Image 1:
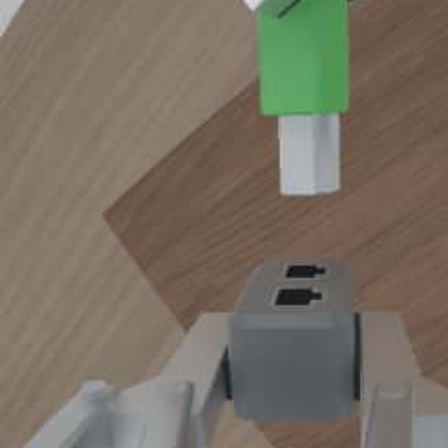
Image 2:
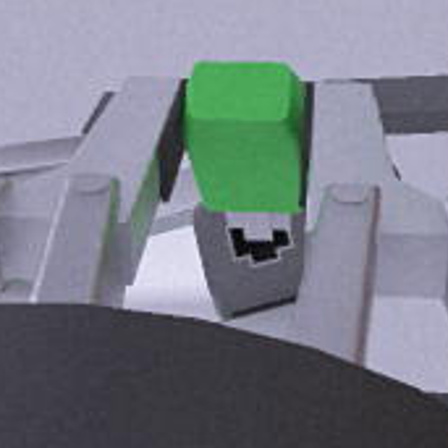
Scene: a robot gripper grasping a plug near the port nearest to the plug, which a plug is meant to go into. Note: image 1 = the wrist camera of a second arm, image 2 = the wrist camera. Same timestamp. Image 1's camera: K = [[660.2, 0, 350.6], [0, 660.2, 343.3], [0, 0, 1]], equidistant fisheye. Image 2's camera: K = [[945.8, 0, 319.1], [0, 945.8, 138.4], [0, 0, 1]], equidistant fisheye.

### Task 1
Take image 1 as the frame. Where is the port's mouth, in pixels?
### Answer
(294, 296)
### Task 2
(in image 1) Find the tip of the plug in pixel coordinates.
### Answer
(308, 190)
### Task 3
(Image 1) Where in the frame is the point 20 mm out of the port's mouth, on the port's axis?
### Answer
(291, 197)
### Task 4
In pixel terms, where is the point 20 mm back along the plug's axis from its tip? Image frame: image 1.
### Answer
(306, 87)
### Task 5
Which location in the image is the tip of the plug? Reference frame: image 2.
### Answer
(260, 213)
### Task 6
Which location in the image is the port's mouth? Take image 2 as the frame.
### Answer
(259, 236)
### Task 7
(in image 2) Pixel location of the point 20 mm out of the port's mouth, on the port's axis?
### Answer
(254, 201)
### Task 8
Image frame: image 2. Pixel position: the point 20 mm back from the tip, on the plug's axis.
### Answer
(253, 170)
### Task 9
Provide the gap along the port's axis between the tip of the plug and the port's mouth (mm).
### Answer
21
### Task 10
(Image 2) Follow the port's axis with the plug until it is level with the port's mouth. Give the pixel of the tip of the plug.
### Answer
(265, 249)
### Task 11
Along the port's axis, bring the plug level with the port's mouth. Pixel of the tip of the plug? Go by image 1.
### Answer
(310, 295)
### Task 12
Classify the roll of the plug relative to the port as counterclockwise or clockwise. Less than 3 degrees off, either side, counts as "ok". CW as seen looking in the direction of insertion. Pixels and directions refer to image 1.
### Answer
Clockwise
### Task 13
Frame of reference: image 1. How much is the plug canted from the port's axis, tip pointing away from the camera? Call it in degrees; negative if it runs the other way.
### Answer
1
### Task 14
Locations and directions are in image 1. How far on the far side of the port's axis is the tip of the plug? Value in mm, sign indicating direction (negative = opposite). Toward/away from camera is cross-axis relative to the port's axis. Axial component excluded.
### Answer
0
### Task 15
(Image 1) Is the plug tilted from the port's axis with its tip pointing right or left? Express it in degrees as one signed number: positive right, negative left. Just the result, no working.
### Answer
1
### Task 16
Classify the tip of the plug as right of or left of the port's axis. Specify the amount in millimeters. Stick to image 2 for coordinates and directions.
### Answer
1 mm right
